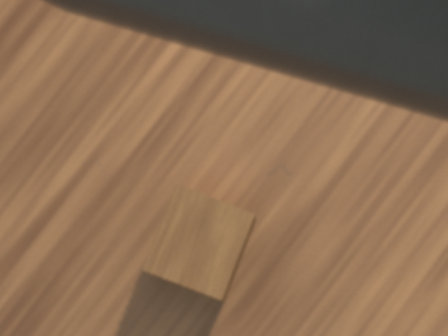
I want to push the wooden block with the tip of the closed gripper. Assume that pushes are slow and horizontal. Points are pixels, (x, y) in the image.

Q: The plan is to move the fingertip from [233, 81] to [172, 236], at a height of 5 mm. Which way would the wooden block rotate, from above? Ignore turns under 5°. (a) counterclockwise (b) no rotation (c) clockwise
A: a
